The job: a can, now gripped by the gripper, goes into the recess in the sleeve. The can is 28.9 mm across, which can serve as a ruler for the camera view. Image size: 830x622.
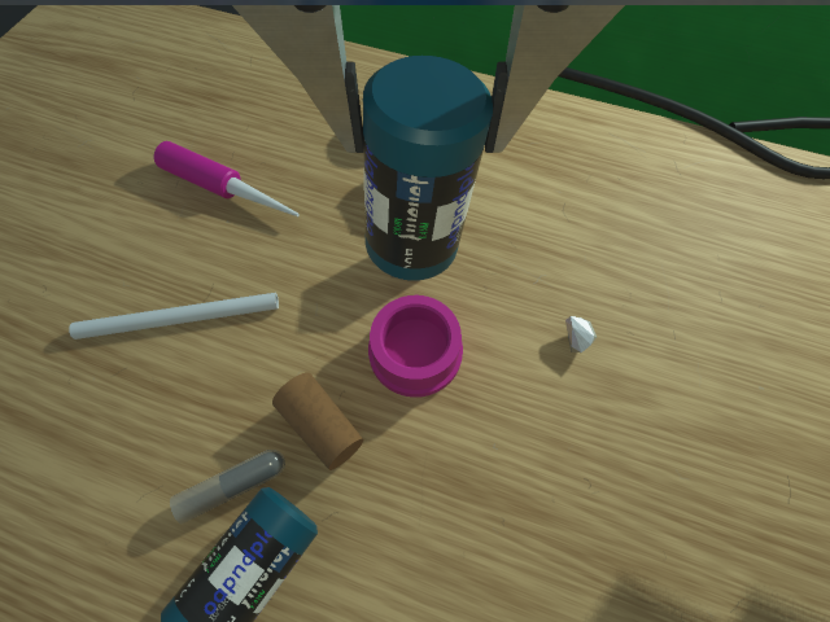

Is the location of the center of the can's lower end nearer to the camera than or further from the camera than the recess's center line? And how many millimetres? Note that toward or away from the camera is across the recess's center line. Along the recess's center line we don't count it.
Nearer, 2.7 mm

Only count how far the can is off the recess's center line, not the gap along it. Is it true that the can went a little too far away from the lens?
No

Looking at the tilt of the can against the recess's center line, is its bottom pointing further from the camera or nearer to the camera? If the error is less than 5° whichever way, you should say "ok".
ok

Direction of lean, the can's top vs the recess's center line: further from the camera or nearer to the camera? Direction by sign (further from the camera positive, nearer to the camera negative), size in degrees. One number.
3

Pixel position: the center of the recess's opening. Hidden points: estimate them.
(415, 335)

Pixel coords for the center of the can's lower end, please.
(411, 245)

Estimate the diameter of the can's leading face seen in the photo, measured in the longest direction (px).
79 px

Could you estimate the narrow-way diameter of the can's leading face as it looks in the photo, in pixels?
63 px

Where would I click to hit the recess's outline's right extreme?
(448, 335)

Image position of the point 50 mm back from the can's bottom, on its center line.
(427, 112)

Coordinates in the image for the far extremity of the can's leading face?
(411, 214)

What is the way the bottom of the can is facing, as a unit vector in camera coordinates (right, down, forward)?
[-0.08, 0.49, 0.87]

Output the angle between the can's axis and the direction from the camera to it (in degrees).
37°

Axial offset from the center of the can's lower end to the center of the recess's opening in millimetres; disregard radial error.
76.4 mm

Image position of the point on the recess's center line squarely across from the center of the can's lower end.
(415, 238)

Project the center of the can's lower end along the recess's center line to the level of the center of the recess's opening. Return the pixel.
(412, 340)
